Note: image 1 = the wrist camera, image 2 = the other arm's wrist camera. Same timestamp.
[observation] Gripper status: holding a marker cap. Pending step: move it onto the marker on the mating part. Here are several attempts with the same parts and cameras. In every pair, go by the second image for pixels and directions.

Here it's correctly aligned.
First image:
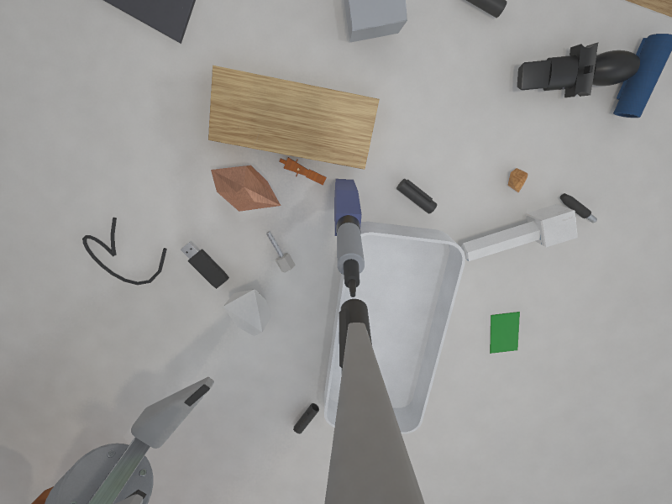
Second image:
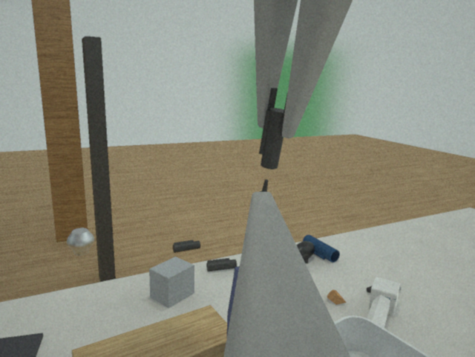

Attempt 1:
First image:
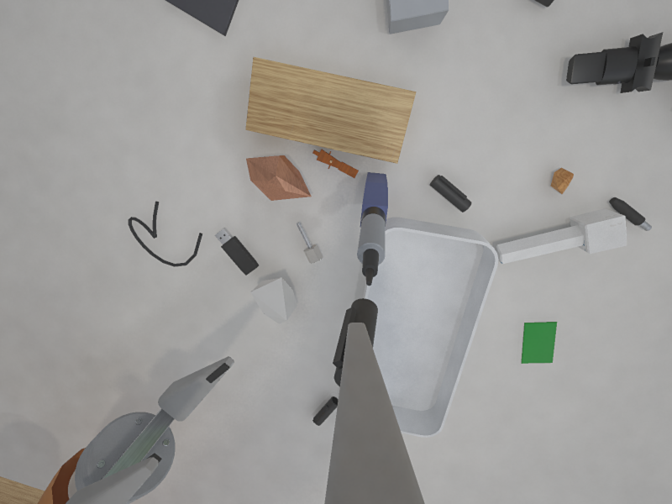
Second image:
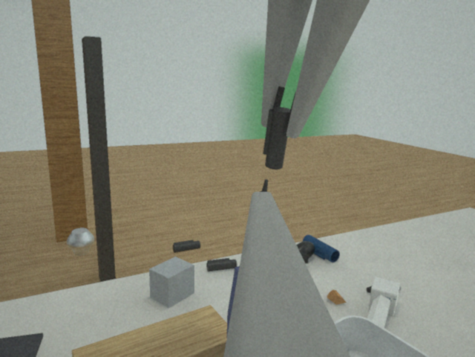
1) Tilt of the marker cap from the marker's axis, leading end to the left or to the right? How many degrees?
2° right
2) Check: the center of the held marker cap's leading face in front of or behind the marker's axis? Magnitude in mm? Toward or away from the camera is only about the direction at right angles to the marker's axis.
4.1 mm in front
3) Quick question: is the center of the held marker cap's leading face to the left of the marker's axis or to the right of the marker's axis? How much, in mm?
3.0 mm right
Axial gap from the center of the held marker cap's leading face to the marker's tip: 12.1 mm

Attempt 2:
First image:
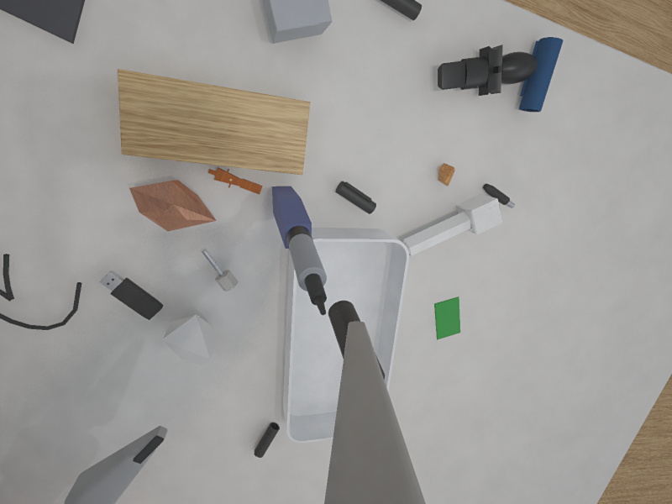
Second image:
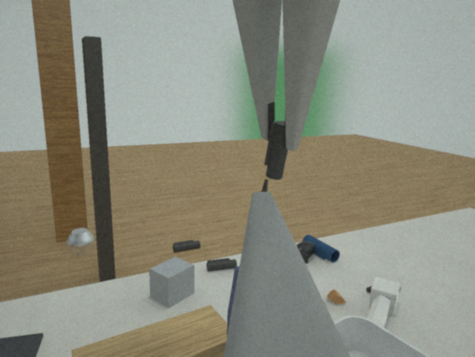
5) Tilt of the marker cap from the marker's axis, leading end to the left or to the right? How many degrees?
0°
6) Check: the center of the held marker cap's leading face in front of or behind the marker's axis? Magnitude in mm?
6.2 mm behind
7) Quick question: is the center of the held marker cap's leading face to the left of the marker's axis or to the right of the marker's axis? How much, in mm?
4.6 mm right
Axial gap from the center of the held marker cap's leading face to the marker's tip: 0.9 mm

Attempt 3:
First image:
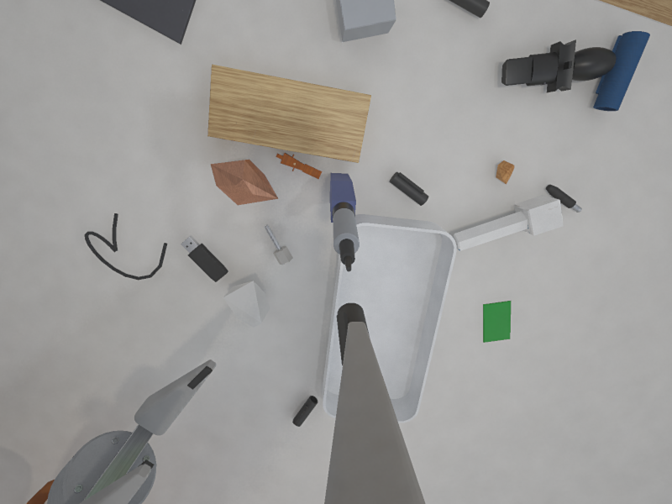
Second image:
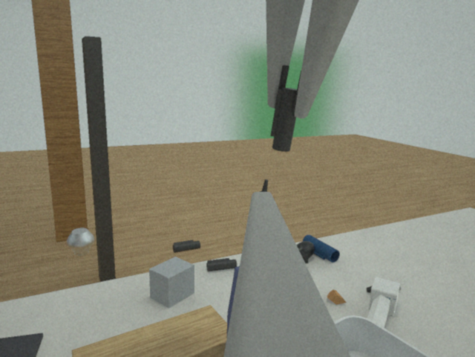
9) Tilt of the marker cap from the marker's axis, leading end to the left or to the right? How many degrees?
1° right
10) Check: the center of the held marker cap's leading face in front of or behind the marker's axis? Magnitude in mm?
5.2 mm in front
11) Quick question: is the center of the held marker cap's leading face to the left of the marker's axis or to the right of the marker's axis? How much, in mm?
5.6 mm right
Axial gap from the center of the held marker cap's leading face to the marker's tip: 24.4 mm

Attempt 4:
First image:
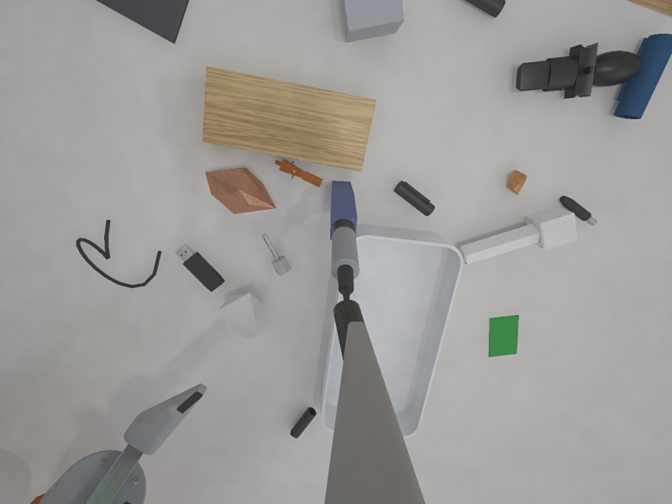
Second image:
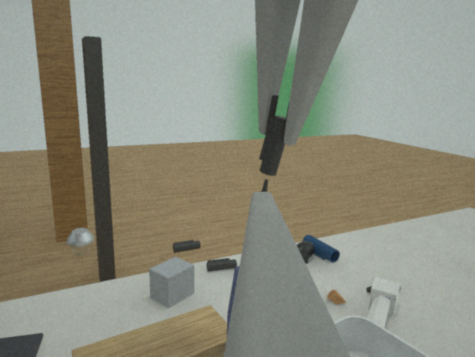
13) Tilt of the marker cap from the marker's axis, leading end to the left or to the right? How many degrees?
5° left
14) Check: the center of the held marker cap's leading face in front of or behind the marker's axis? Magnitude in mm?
0.2 mm in front
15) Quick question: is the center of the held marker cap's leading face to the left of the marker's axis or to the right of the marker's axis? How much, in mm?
0.1 mm left
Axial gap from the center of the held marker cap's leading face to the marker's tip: 5.2 mm

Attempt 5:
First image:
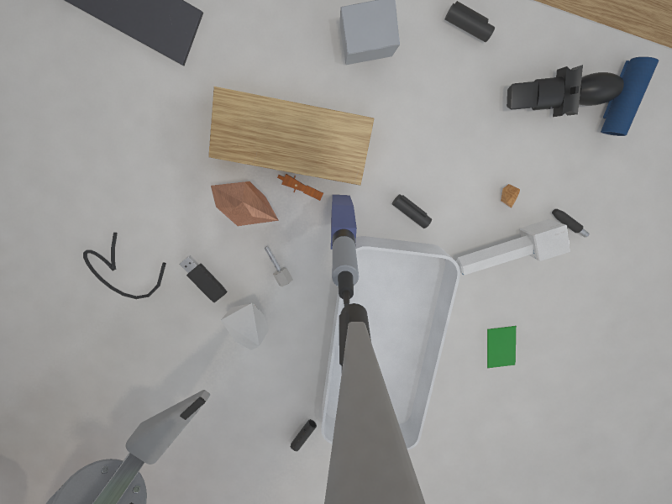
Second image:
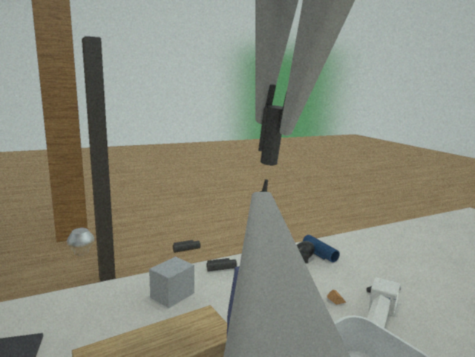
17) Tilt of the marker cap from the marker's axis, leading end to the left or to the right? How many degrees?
2° right
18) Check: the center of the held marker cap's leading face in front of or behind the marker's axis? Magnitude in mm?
4.1 mm behind
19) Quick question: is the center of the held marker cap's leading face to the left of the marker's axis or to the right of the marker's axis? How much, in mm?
0.6 mm left
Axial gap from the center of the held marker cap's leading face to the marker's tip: 10.7 mm
